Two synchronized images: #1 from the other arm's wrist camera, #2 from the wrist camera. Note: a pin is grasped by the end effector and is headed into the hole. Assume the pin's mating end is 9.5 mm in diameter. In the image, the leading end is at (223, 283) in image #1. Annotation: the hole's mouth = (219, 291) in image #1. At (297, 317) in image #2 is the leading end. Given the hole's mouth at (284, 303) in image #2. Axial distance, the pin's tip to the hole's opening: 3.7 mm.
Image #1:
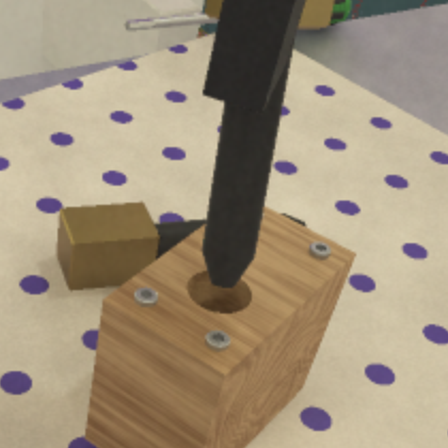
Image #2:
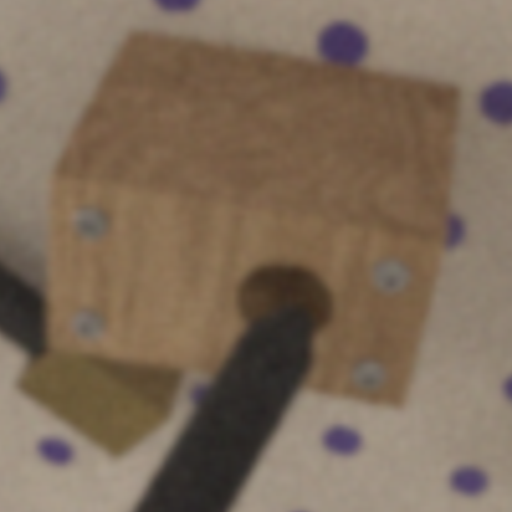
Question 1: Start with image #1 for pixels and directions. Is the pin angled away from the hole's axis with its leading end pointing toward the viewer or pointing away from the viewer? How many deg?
20 degrees toward
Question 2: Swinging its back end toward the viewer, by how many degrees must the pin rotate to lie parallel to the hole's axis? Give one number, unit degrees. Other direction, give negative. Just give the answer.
20
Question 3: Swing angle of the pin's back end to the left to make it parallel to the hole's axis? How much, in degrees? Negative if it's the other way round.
-5
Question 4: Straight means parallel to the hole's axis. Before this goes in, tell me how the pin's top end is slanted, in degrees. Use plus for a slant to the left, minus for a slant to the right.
+5°
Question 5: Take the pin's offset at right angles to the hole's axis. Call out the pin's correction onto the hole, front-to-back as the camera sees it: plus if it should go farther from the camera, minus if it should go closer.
+2.3 mm
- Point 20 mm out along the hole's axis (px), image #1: (243, 199)
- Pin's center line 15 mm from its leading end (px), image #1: (237, 200)
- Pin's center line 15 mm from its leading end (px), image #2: (241, 410)
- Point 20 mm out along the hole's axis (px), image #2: (258, 413)
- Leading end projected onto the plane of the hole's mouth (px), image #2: (301, 298)
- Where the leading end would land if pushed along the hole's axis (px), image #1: (218, 299)
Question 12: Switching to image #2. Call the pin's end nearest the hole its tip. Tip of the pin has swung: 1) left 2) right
2
